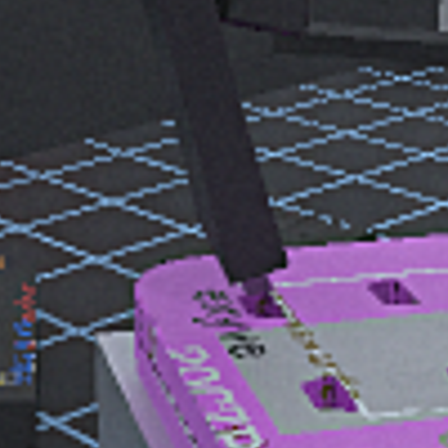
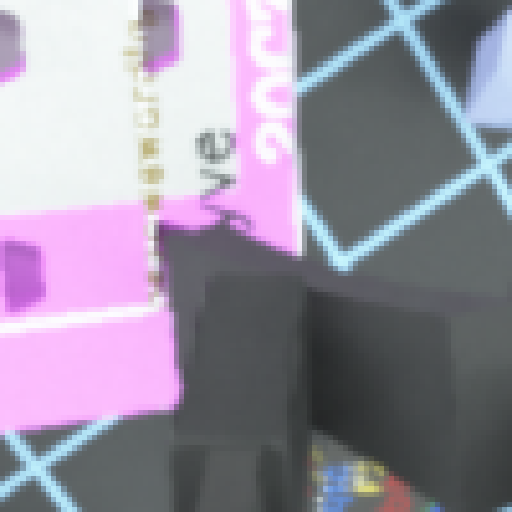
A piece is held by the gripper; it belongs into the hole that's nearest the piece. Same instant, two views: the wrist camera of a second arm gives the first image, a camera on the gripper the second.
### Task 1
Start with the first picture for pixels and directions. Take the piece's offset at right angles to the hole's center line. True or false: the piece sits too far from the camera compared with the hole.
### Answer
True
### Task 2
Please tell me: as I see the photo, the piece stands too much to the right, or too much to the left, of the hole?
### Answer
Too much to the left
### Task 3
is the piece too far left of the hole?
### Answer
yes
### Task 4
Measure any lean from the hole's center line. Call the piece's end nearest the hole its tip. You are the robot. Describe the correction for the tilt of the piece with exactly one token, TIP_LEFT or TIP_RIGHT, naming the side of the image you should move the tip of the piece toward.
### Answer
TIP_LEFT
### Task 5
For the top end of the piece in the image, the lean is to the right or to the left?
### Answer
left
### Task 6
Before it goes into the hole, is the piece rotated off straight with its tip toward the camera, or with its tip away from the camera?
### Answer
It's rotated with its tip away from the camera.
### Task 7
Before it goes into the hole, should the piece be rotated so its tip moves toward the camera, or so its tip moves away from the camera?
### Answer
It should be rotated so its tip moves toward the camera.
